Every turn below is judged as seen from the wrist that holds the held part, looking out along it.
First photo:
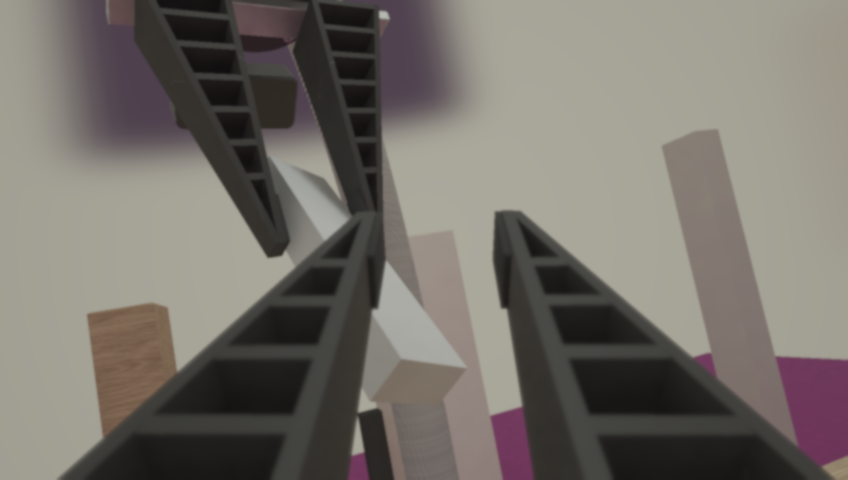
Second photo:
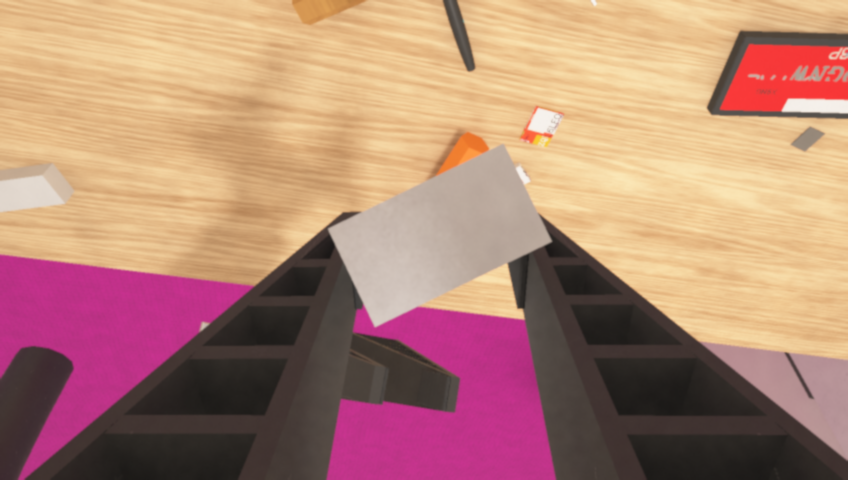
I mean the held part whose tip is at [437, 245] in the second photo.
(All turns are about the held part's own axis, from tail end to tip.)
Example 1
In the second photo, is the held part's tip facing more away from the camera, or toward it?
away
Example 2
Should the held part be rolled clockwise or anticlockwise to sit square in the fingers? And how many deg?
clockwise, 25°
